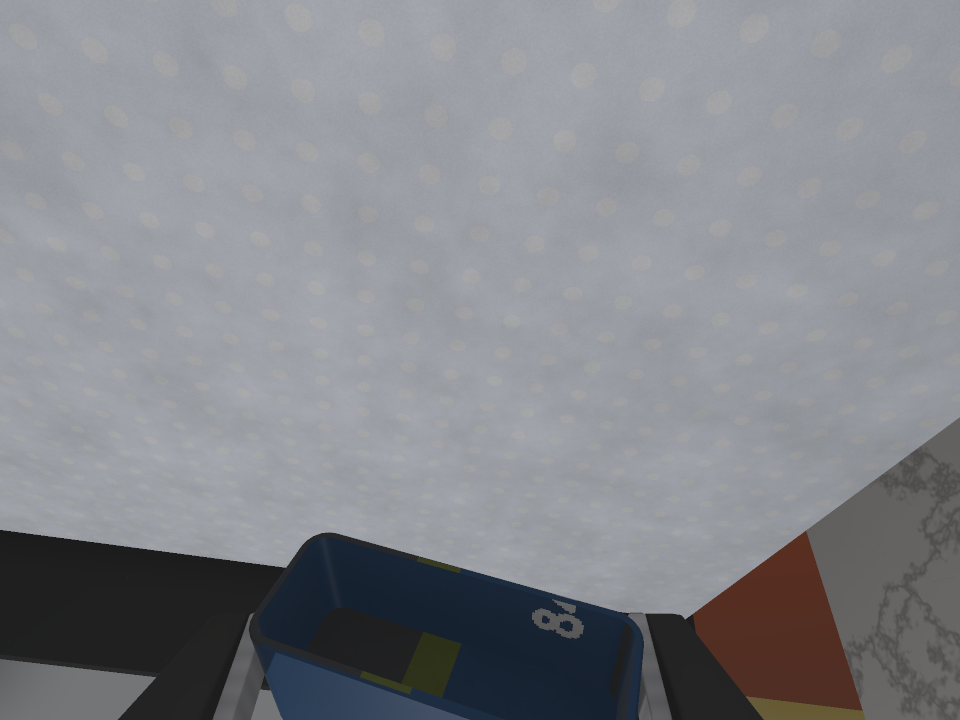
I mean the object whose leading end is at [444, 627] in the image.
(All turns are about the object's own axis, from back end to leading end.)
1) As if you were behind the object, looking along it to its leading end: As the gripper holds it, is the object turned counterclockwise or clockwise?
Counterclockwise
